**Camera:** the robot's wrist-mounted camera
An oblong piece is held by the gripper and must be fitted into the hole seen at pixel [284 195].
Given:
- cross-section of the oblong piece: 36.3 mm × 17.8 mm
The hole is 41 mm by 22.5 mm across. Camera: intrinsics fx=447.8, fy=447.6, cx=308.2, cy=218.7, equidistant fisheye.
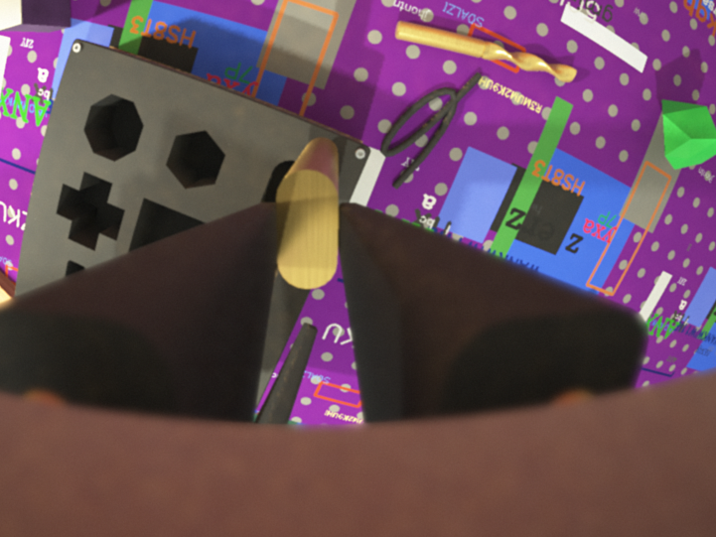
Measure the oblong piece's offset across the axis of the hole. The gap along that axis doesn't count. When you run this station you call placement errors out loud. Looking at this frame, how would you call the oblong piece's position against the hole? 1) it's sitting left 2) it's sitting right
2
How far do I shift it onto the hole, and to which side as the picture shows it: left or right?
20.7 mm to the left
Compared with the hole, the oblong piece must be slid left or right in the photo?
Left
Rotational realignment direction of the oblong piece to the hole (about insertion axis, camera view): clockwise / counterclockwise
clockwise
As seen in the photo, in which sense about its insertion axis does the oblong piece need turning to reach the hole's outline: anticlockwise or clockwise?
clockwise
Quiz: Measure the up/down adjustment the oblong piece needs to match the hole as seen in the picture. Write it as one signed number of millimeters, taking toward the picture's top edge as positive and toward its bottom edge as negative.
-15.1 mm
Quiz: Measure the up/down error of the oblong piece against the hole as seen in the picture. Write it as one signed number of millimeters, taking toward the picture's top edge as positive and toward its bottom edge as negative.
+15.1 mm
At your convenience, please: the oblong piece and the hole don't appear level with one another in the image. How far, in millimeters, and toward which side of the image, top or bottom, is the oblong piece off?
Toward the top, 15.1 mm
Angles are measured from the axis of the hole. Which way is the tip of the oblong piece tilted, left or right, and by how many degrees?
Right, 4 degrees
